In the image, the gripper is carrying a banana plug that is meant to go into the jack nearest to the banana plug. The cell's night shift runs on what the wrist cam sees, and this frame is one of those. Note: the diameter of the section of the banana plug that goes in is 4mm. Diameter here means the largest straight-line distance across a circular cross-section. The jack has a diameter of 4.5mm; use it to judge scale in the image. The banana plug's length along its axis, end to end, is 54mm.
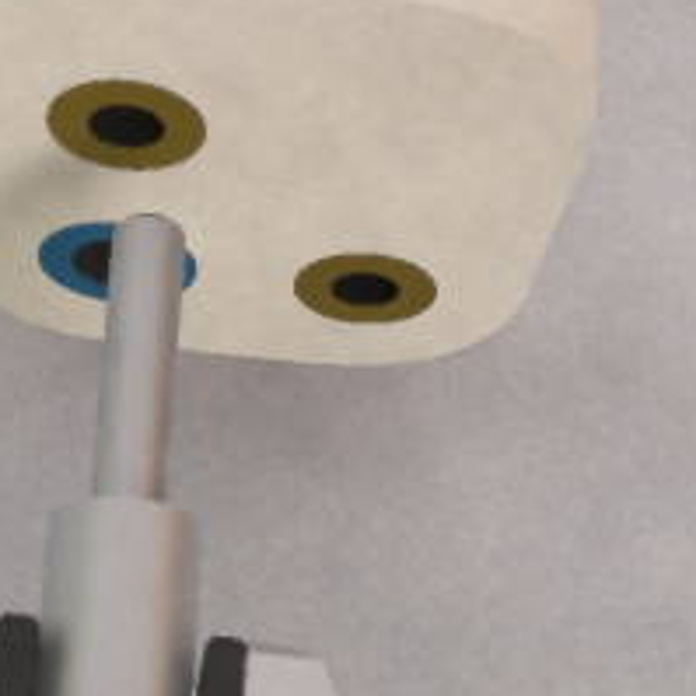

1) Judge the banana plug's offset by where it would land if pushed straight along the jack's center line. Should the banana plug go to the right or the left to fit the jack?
It should go to the left.

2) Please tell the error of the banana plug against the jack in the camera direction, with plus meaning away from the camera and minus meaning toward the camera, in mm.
-2.9 mm
